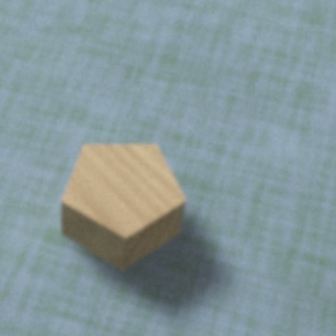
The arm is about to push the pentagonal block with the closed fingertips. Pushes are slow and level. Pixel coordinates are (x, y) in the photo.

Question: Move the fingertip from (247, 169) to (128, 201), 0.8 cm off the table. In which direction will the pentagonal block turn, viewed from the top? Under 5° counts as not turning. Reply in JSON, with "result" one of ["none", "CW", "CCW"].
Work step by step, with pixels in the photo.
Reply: In the photo, it goes mostly left.
The center of mass is at (120, 201).
The push's line passes through the center of mass.
Pushing left, through the center of mass, slides it with almost no turn.
Answer: {"result": "none"}
